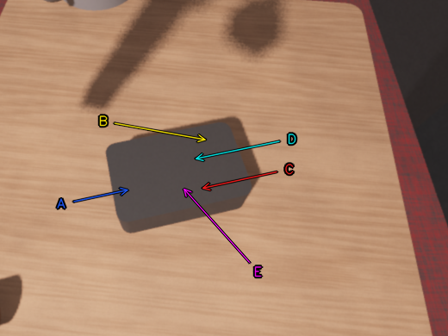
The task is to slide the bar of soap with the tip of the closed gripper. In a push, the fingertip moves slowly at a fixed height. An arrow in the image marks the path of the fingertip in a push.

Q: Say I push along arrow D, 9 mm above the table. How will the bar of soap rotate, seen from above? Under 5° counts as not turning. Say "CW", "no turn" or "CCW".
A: CCW
